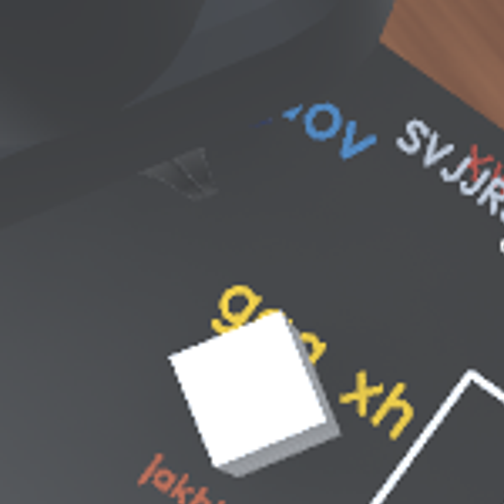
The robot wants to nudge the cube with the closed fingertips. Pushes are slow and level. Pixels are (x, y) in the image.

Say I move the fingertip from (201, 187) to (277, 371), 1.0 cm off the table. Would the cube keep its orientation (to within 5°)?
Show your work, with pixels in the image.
In the image, it goes mostly down.
The center of mass is at (258, 397).
The push's line passes right of the center of mass.
Pushing down, right of the center of mass, turns it clockwise.
Answer: No.
